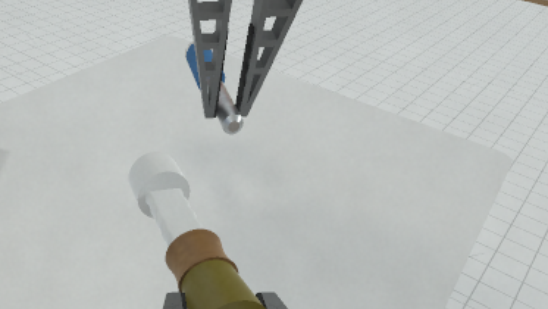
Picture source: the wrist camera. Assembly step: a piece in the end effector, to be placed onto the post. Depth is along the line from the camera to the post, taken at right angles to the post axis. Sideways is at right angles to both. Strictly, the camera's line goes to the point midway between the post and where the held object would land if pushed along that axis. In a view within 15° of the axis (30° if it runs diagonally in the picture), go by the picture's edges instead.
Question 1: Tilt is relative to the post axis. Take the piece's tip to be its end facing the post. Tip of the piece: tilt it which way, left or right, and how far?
9° to the right

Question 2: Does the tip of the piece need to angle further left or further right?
Further right

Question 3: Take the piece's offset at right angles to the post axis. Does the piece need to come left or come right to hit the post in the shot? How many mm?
Right, 31 mm
